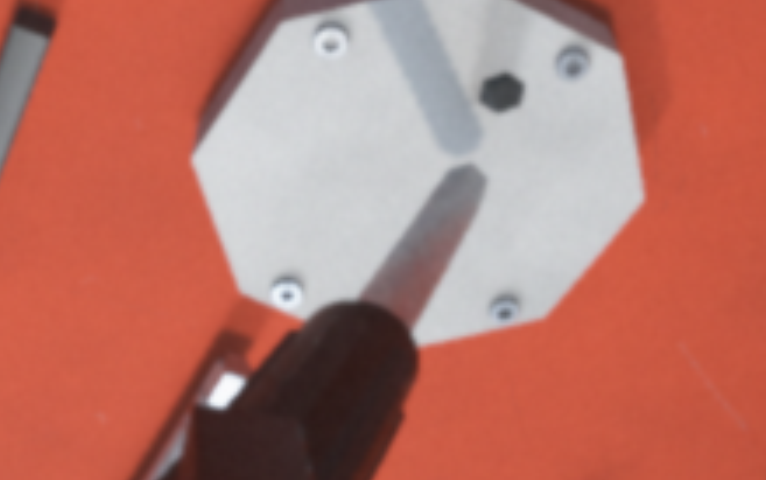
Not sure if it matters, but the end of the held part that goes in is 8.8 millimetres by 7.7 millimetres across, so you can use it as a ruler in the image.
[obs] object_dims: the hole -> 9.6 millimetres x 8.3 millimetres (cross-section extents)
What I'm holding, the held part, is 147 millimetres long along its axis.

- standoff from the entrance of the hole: 10 mm
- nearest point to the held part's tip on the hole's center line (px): [509, 121]

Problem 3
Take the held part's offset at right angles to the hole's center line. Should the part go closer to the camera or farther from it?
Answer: Closer

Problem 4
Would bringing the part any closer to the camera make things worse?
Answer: No
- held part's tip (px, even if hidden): [466, 183]

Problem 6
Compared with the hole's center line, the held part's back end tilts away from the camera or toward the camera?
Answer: toward
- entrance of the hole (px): [502, 93]

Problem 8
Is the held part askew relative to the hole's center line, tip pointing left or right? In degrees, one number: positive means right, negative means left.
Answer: 10.7

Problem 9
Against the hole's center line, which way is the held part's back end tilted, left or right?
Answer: left

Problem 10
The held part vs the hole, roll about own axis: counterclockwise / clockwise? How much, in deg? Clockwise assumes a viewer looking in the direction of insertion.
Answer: 2.3° clockwise
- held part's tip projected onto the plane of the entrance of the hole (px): [460, 154]
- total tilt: 24.9°
